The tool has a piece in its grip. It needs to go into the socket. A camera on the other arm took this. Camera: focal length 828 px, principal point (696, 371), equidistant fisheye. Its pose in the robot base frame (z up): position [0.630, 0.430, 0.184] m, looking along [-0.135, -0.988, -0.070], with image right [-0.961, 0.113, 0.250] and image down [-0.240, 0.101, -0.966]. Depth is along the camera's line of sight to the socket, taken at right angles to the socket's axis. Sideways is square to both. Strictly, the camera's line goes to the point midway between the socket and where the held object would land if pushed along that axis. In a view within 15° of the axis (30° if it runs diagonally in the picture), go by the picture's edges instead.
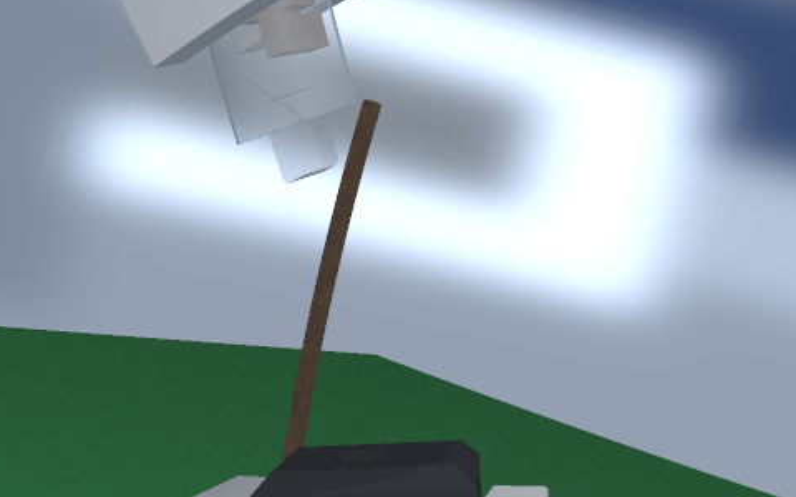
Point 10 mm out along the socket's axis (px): (351, 361)
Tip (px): (312, 173)

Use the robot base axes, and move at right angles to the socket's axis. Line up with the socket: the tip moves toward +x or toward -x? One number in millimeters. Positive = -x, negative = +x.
+2.6

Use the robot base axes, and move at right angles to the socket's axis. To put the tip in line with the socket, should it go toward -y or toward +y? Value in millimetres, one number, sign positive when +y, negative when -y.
-3.7

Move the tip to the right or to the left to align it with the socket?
Right

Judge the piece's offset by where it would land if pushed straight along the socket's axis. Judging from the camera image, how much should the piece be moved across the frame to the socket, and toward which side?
3.7 mm toward the right
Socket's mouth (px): (358, 455)

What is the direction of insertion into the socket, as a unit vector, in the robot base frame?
[-0.27, 0.00, -0.96]

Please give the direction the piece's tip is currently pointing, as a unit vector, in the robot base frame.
[-0.46, -0.30, -0.83]

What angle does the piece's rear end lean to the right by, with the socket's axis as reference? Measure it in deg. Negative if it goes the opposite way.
-18

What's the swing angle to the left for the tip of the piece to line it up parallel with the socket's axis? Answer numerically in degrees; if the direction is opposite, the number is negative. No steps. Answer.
+18
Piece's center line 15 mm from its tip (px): (272, 33)
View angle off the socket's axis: 79°
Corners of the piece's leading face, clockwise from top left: (287, 183), (302, 175), (336, 164), (323, 171)

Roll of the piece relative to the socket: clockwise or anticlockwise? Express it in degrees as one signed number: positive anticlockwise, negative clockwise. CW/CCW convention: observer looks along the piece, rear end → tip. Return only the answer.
-12

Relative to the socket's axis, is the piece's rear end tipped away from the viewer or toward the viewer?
Toward

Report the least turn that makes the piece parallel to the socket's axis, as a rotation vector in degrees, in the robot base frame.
[17, -13, -5]

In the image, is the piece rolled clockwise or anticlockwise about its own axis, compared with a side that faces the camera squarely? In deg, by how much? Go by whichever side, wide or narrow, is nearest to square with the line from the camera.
Clockwise, 23°
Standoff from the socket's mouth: 29.4 mm

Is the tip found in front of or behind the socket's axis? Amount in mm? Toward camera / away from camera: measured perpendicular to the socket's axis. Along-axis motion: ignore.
In front, 2.6 mm

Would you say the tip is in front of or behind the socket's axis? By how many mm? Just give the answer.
In front, 2.6 mm
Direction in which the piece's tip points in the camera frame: [0.20, 0.89, 0.42]
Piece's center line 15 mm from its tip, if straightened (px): (318, 32)
